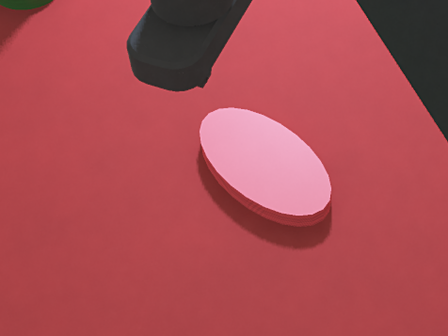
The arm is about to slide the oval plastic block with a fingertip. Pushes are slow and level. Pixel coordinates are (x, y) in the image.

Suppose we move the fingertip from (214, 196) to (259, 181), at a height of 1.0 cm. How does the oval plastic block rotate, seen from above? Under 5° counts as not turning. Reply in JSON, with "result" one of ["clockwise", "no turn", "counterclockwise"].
{"result": "counterclockwise"}
